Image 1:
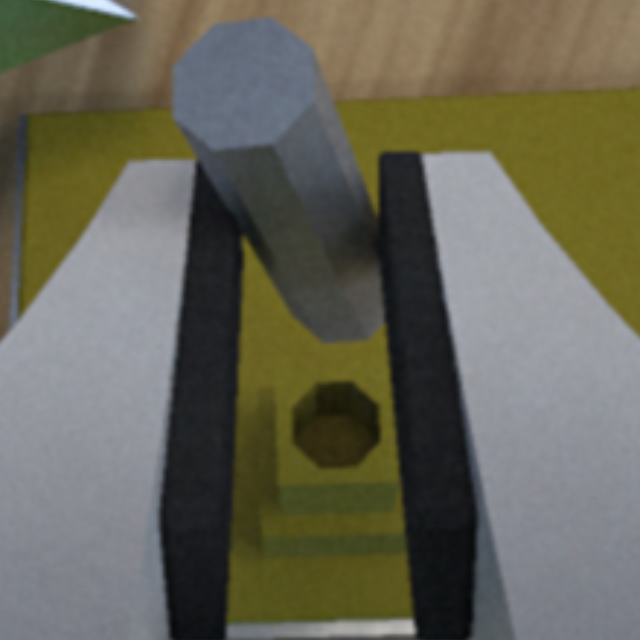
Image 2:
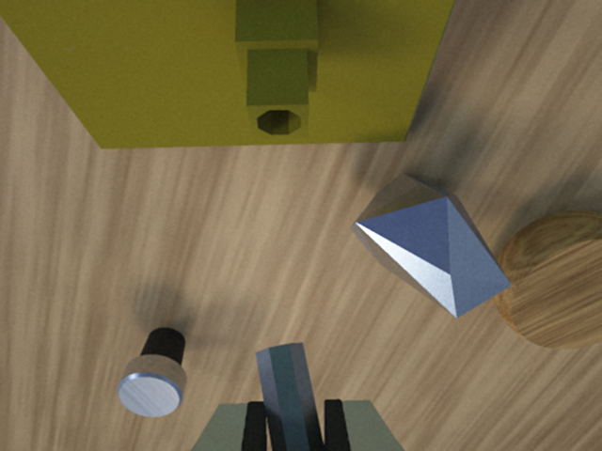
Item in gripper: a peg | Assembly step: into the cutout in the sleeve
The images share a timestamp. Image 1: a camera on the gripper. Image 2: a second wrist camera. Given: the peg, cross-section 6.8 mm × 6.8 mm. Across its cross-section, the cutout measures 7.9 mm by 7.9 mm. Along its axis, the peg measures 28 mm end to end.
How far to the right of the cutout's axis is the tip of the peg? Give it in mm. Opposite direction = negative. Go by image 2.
0
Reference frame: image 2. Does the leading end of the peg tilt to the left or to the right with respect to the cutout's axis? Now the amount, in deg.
10° left
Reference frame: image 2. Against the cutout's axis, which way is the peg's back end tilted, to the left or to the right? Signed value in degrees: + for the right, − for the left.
10
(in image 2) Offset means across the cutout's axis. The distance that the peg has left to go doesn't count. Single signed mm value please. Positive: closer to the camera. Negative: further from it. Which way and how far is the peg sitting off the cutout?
2
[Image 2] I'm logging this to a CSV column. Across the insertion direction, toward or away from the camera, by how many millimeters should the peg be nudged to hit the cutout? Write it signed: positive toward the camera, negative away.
-2
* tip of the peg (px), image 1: (344, 291)
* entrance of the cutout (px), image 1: (335, 424)
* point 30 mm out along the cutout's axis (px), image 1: (338, 308)
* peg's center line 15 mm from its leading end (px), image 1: (298, 197)
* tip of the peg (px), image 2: (279, 348)
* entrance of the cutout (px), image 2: (279, 122)
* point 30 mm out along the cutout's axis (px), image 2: (280, 285)
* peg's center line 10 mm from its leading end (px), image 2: (293, 421)
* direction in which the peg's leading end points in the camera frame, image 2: [-0.20, -0.91, 0.36]
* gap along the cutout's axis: 40 mm
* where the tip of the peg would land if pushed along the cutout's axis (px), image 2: (277, 114)
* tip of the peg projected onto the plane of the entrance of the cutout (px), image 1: (338, 451)
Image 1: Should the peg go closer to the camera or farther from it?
Farther
